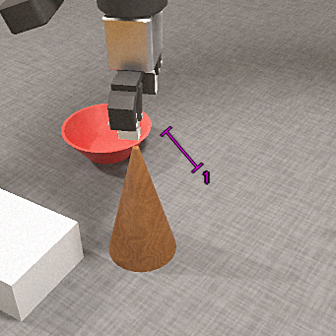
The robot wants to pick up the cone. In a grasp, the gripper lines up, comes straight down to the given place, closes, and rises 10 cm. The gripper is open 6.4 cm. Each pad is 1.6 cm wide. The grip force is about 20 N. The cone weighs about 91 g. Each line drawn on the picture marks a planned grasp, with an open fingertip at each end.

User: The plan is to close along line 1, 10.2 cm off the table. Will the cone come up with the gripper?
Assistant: No
